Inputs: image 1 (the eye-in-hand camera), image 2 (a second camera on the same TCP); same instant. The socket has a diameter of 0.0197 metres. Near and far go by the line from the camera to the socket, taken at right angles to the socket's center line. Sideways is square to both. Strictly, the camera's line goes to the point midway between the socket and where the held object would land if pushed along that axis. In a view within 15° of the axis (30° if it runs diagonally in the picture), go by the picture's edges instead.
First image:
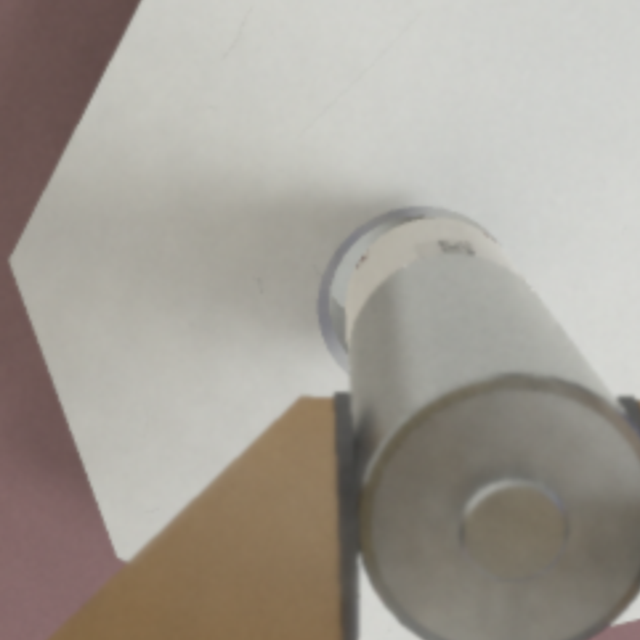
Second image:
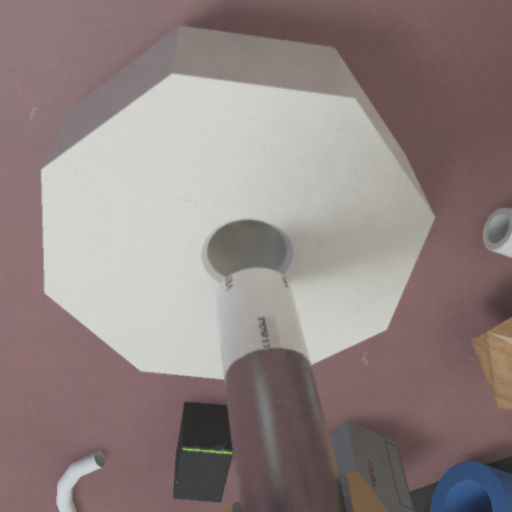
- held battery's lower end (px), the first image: [433, 306]
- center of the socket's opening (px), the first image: [417, 305]
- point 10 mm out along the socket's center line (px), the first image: [429, 333]
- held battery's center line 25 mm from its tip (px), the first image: [454, 363]
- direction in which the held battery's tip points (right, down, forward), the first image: [0.00, -0.32, 0.95]
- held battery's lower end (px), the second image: [252, 294]
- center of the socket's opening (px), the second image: [247, 255]
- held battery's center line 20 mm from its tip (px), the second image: [266, 364]
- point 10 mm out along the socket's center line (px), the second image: [248, 282]
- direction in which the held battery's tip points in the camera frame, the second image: [-0.09, -0.64, 0.76]
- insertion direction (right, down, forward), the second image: [0.01, -0.59, 0.81]
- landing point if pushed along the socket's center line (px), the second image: [251, 264]
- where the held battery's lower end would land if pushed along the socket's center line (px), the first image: [420, 277]
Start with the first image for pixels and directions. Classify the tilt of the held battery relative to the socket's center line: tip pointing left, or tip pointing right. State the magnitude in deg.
1 degree right
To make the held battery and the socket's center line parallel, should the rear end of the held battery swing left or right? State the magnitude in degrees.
1 degree right
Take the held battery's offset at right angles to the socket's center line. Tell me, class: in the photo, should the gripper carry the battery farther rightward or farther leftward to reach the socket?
It should carry it farther leftward.
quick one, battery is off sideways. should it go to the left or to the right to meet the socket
to the left
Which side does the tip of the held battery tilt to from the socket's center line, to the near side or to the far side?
far side
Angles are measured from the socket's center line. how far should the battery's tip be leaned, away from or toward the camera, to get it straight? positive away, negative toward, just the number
-7°
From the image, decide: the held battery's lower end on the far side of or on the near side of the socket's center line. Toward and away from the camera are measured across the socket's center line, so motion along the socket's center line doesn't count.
near side
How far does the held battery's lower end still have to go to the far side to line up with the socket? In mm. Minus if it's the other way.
2.9
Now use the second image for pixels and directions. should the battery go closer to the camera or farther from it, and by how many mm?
closer to the camera, 3.1 mm
